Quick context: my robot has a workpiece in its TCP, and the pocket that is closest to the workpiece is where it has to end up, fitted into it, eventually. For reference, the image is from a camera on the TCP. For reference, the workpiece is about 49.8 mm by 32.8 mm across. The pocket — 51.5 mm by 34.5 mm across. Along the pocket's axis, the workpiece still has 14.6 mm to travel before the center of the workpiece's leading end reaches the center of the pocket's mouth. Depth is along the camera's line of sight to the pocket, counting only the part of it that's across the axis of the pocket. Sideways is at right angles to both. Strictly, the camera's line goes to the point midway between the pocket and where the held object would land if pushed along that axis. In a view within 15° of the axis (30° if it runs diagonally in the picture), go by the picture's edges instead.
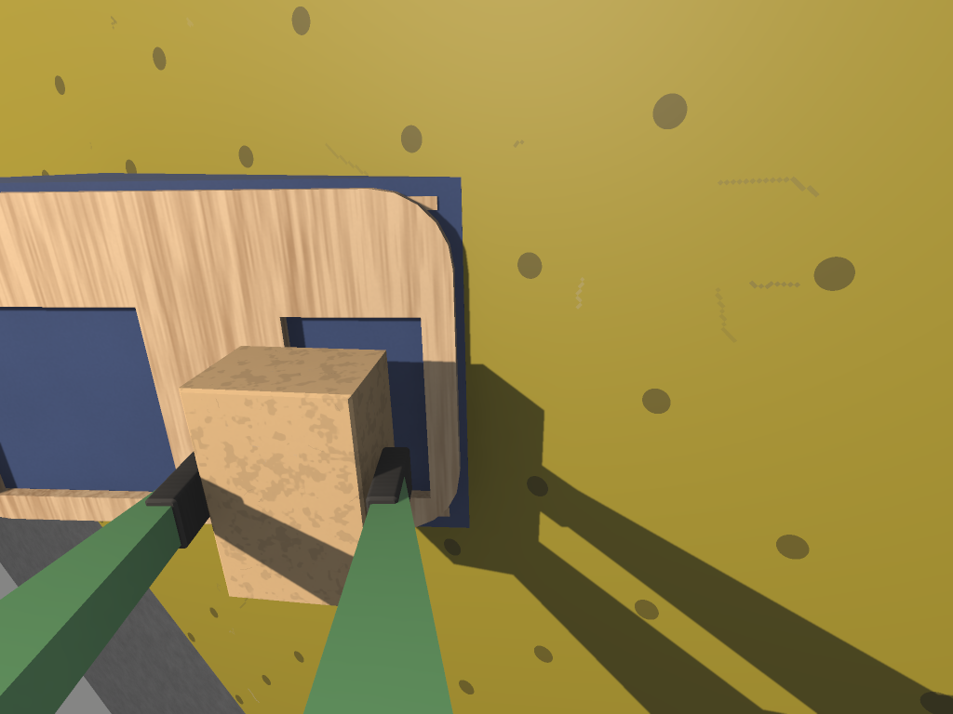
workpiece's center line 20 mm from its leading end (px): (289, 498)
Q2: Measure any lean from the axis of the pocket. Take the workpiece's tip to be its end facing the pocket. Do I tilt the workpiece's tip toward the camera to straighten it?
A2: No.
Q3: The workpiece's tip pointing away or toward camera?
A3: toward
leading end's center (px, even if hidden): (327, 446)
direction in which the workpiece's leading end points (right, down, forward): [0.12, -0.37, 0.92]
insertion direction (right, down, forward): [0.06, -0.36, 0.93]
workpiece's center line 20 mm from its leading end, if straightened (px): (295, 497)
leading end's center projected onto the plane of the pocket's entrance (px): (345, 417)
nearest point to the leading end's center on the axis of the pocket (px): (343, 441)
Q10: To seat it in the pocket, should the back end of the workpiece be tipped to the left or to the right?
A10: right
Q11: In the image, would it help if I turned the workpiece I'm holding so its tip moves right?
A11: No
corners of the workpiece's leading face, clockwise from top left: (245, 347), (384, 351), (400, 534), (279, 525)
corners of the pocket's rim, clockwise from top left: (279, 317), (420, 317), (430, 498), (306, 495)
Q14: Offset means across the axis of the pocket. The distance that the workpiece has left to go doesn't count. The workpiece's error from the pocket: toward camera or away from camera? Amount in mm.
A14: Away from camera, 3.2 mm.
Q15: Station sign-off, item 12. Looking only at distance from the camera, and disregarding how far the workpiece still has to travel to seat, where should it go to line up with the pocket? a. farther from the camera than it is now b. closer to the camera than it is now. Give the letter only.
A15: b
